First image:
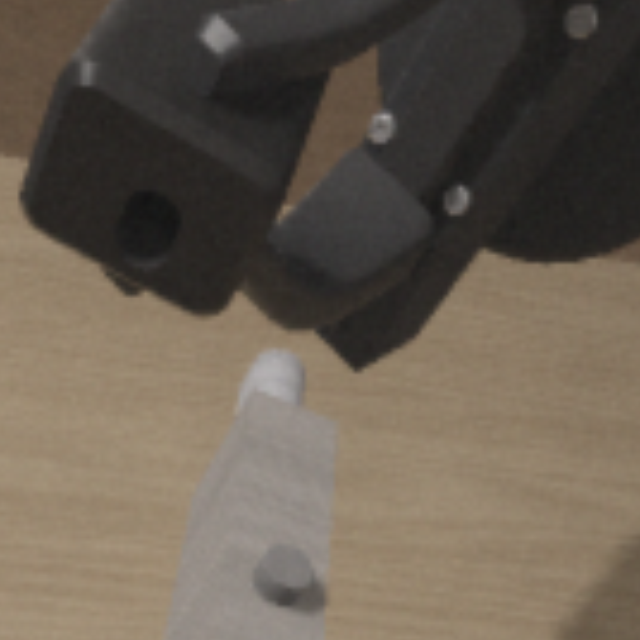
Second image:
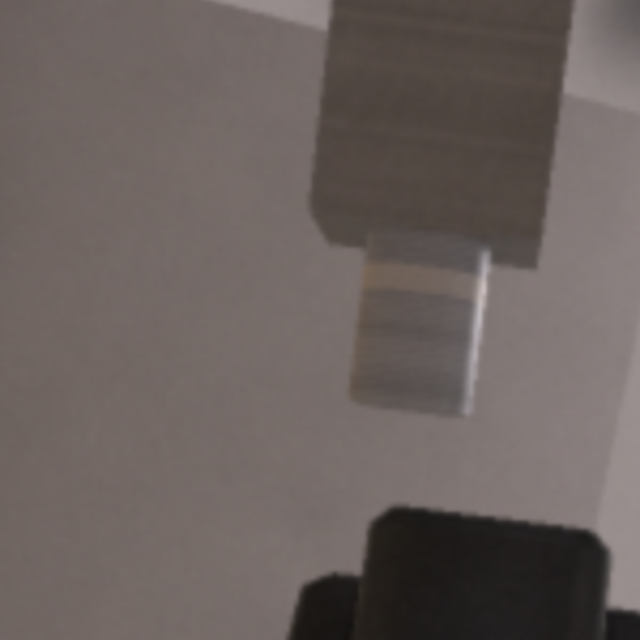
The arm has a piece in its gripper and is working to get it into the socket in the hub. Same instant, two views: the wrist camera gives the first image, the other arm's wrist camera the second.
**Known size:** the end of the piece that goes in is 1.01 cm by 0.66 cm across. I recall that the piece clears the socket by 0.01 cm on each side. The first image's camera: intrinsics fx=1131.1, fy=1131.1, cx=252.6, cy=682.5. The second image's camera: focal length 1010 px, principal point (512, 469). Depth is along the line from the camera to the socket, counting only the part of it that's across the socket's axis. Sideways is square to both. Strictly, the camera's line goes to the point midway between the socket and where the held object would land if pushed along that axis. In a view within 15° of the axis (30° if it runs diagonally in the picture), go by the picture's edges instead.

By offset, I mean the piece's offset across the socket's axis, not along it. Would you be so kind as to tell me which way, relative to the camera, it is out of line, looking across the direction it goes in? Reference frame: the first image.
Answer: Away from the camera
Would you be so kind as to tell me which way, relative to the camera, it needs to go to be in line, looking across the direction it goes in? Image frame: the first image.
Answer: Toward the camera
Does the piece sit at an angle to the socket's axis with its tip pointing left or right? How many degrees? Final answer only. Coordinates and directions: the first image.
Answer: left, 6 degrees
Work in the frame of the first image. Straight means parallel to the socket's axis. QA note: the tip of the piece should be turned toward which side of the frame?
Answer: Right
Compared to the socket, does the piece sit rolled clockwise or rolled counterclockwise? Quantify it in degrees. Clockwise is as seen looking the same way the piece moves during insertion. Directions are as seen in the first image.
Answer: counterclockwise, 2 degrees
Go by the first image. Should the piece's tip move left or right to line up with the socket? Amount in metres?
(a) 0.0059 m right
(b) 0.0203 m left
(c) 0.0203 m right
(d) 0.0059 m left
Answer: b
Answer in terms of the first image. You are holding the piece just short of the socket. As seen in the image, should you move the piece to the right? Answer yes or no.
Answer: No
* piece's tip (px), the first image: (273, 381)
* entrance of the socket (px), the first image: (146, 230)
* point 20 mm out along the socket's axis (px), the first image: (98, 327)
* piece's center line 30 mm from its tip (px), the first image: (247, 566)
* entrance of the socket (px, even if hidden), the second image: (469, 525)
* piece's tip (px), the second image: (408, 408)
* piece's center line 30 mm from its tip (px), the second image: (453, 48)
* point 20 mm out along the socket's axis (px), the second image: (494, 334)
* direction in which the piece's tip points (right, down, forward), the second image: [-0.12, 0.99, -0.04]
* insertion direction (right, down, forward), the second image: [-0.13, 0.98, -0.15]
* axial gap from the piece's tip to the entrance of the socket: 0.0069 m
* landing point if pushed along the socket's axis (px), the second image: (396, 492)
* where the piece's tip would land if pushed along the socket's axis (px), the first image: (283, 347)
